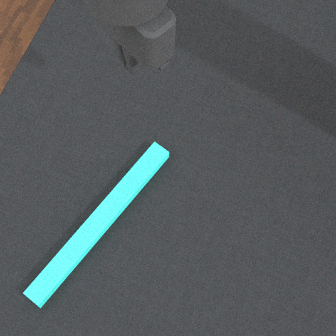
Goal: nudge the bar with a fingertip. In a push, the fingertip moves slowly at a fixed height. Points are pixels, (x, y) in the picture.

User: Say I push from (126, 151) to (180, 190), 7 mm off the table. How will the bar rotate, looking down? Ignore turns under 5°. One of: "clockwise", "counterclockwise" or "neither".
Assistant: clockwise
